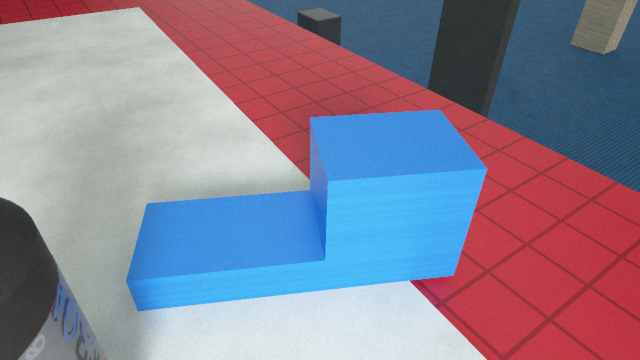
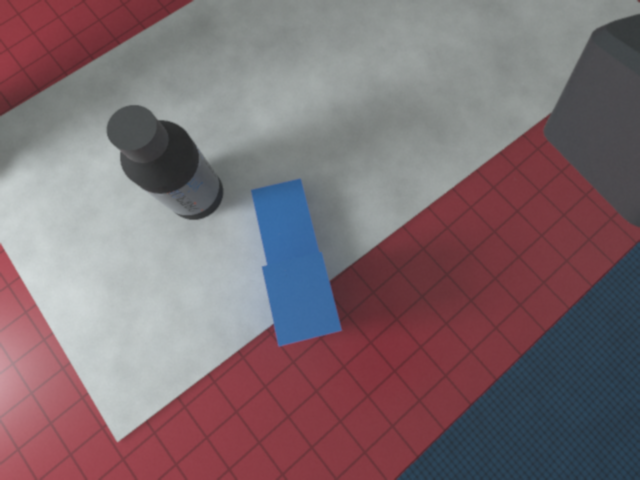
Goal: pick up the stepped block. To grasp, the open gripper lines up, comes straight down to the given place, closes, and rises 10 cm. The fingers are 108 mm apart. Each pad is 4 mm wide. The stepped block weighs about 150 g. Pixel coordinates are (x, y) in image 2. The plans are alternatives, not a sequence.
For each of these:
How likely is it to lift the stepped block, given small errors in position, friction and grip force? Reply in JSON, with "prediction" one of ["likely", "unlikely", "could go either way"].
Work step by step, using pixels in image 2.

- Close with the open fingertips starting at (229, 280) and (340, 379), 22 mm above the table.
Way in: clear.
The fingers overlap it by 31 mm from their tips.
They meet a corner or a slope.
That's too steep for friction to hold.
Answer: {"prediction": "unlikely"}

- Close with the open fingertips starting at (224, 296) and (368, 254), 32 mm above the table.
Way in: clear.
The fingers overlap it by 21 mm from their tips.
Width at the pads: 41 mm
Once gripped, the pads press on it head-on.
Weight: about 150 g
Center of mass: (297, 276), 2 mm horizontally from the middle of where it's gripped
The pads can hold that.
Answer: {"prediction": "likely"}

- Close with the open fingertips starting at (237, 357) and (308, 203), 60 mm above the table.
Way in: clear.
Between the pads: nothing. They close 7 mm short of it.
Answer: {"prediction": "unlikely"}

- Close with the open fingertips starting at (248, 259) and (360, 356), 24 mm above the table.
Way in: clear.
The fingers overlap it by 29 mm from their tips.
Width at the pads: 66 mm
Once gripped, the pads press on it head-on.
Weight: about 150 g
Center of mass: (297, 276), 18 mm horizontally from the middle of where it's gripped
The pads can hold that.
Answer: {"prediction": "likely"}

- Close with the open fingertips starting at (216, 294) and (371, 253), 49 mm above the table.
Way in: clear.
The fingers overlap it by 4 mm from their tips.
Width at the pads: 41 mm
Once gripped, the pads press on it head-on.
Weight: about 150 g
Center of mass: (297, 276), 1 mm horizontally from the middle of where it's gripped
The pads can hold that.
Answer: {"prediction": "likely"}
